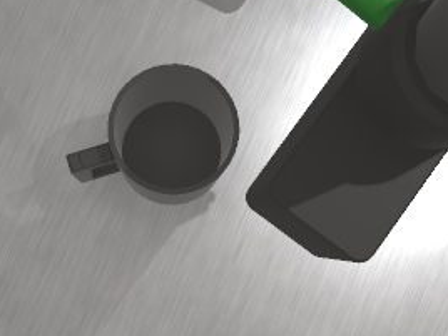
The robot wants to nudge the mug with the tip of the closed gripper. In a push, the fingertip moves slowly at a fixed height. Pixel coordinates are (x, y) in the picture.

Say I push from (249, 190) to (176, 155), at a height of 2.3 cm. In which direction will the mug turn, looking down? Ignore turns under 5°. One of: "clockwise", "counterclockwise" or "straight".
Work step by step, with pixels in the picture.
In the picture, it goes mostly left.
The center of mass is at (163, 145).
The push's line passes through the center of mass.
Pushing left, through the center of mass, slides it with almost no turn.
Answer: straight
